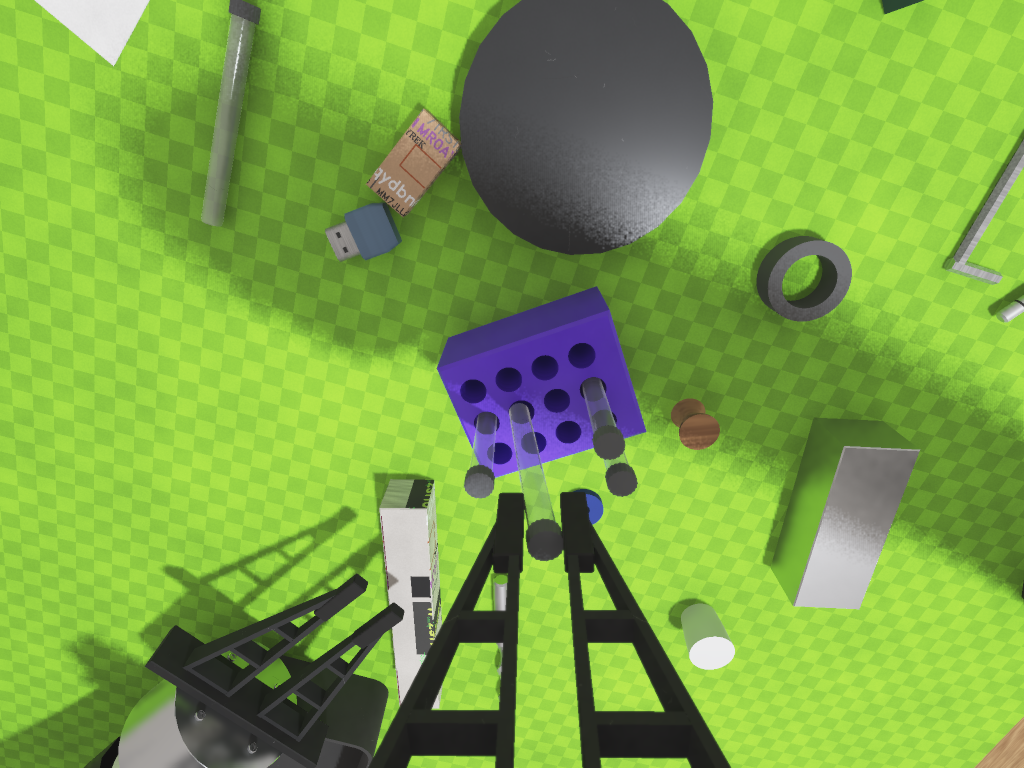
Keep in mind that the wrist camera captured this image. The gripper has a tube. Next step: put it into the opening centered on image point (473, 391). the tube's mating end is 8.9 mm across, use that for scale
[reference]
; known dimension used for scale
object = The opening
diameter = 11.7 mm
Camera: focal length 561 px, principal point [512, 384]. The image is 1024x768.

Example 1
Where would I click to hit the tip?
[518, 411]
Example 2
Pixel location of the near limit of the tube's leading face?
[519, 403]
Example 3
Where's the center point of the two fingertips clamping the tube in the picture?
[542, 500]
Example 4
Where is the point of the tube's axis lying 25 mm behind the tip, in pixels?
[524, 438]
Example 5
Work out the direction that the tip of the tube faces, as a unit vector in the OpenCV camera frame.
[-0.08, -0.39, 0.92]
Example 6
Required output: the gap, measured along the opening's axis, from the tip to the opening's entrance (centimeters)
0.17 cm
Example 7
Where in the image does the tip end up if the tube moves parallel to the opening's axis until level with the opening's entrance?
[518, 409]
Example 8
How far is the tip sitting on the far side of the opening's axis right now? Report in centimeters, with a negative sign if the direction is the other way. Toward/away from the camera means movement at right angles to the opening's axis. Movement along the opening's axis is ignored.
+0.66
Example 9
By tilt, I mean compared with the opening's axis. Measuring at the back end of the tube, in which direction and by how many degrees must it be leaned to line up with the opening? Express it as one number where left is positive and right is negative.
+5°
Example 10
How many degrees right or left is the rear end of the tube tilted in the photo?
5° right.
